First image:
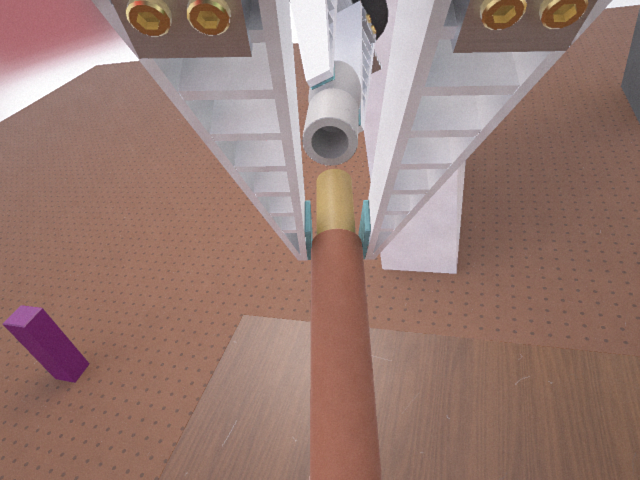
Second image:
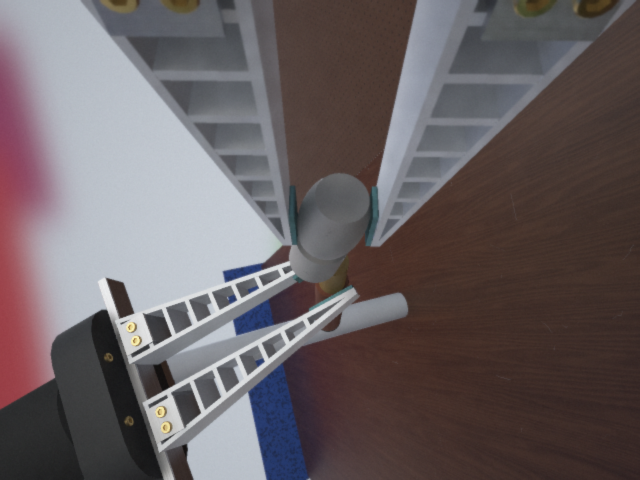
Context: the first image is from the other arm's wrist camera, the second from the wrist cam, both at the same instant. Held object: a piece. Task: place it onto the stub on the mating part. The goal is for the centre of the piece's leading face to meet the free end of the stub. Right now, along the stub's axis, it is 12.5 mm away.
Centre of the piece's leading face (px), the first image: (329, 142)
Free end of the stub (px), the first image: (334, 182)
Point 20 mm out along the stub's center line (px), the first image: (332, 149)
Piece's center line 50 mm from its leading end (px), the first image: (335, 87)
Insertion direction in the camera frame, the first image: [0.01, 0.78, -0.62]
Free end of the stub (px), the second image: (334, 261)
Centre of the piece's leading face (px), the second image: (314, 258)
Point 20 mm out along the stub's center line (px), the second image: (335, 246)
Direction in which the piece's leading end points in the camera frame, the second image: [-0.16, 0.36, 0.92]
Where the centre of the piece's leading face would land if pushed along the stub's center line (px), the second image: (314, 267)
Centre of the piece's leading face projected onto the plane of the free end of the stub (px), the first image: (330, 163)
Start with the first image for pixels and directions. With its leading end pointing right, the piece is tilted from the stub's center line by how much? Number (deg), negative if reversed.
-4
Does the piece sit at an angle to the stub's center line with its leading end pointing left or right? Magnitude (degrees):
Left, 4°
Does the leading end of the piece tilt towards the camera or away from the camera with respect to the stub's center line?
Towards
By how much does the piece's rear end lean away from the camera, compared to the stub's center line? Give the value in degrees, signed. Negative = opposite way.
8
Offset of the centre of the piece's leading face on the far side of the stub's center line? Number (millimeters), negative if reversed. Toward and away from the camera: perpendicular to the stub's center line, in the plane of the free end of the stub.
-9.7
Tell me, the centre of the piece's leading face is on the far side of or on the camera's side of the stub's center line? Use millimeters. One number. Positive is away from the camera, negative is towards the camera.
-9.7
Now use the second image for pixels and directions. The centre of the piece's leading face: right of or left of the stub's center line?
Left
